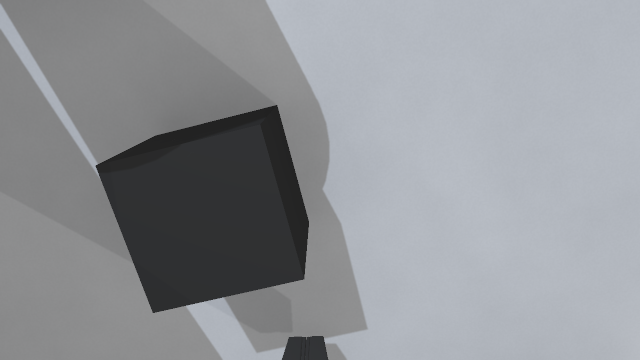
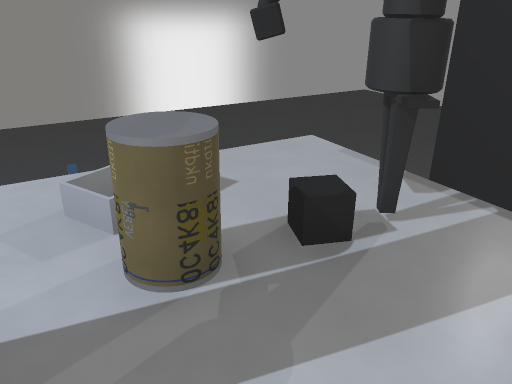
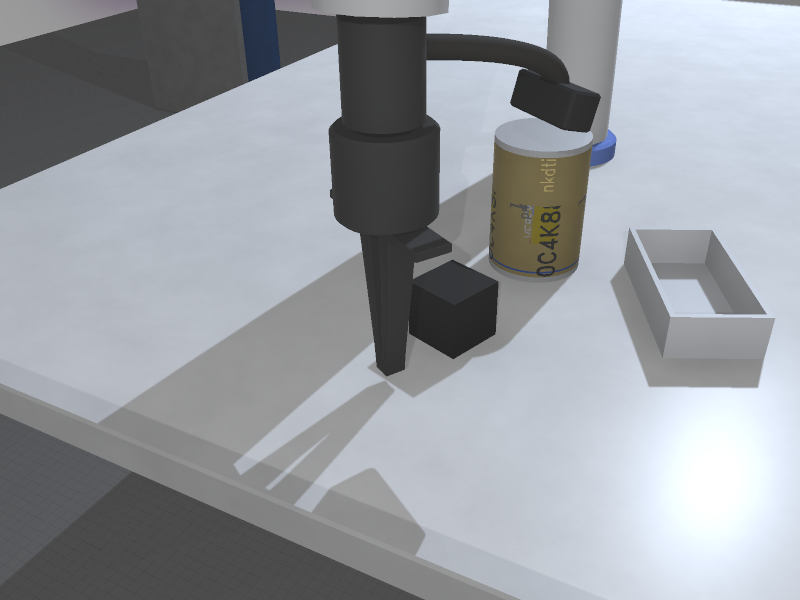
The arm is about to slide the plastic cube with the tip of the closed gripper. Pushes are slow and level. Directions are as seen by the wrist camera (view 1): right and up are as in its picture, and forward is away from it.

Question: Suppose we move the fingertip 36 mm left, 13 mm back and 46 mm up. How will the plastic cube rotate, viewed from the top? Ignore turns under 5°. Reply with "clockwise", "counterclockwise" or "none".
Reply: clockwise
